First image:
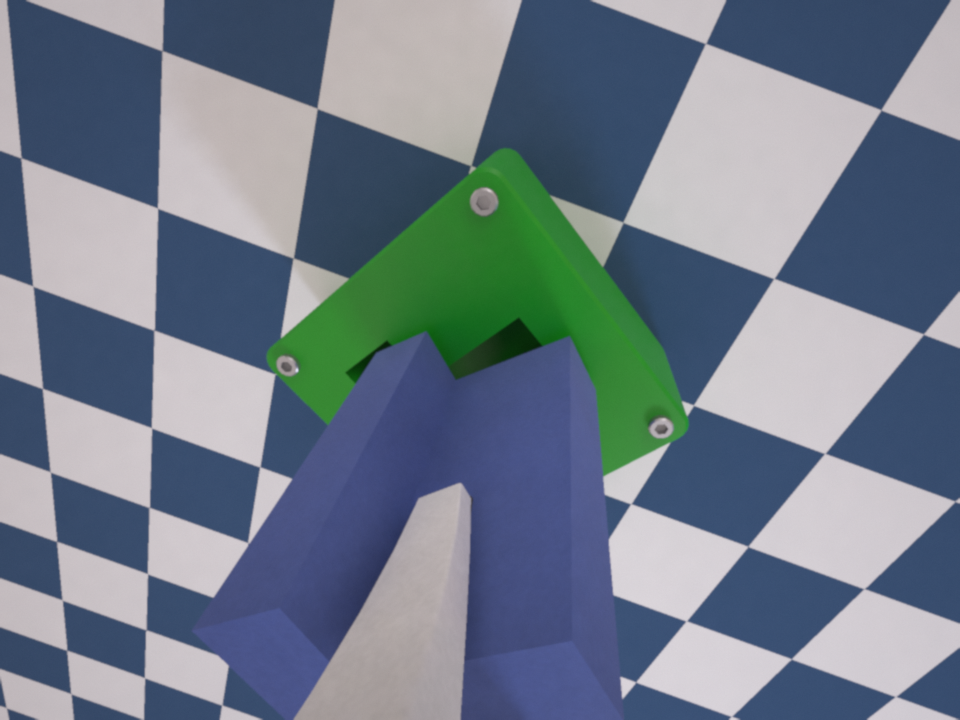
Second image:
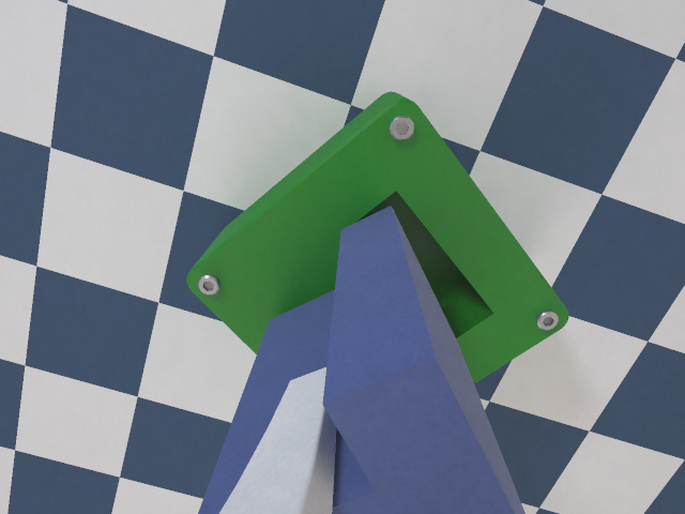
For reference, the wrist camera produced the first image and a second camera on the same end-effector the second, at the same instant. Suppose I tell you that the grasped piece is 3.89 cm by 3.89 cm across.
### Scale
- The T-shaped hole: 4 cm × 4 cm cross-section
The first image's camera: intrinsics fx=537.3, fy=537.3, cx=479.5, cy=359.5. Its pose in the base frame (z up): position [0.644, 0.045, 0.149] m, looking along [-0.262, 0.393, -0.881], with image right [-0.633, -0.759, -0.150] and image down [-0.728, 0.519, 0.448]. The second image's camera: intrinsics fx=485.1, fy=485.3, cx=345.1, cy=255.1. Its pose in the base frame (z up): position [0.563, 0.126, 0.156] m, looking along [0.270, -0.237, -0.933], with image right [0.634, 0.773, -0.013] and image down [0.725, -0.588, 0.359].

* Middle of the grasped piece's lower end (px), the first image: (497, 394)
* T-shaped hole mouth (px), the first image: (468, 391)
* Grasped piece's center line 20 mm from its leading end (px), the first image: (485, 453)
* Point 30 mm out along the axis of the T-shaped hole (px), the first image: (438, 479)
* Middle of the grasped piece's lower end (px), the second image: (352, 310)
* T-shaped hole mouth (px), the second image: (380, 302)
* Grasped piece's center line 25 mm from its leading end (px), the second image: (351, 366)
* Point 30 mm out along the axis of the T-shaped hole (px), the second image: (389, 374)
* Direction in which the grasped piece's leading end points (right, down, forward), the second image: [0.02, -0.33, 0.94]
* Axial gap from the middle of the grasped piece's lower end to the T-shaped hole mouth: 2 mm
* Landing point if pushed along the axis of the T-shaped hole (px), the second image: (352, 306)
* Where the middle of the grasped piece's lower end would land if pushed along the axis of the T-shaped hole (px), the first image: (499, 389)
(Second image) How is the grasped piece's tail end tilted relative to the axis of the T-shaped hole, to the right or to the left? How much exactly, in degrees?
0°
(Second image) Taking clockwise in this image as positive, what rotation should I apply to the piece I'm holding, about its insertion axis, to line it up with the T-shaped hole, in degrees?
-12°
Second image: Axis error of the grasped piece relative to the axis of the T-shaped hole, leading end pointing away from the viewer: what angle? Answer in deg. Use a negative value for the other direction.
2
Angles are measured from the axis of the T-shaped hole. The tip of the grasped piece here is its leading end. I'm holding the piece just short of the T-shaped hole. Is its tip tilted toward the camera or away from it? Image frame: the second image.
Away from the camera.
